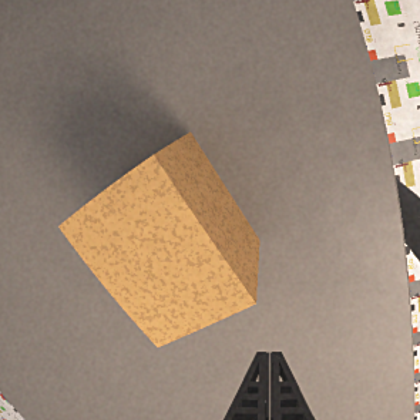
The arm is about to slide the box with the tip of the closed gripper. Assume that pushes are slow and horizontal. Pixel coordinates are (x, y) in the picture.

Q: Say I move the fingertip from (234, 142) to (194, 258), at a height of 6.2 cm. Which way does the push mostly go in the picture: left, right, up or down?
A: down

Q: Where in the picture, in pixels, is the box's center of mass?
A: (172, 234)

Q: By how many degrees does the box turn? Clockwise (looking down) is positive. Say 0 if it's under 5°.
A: 21
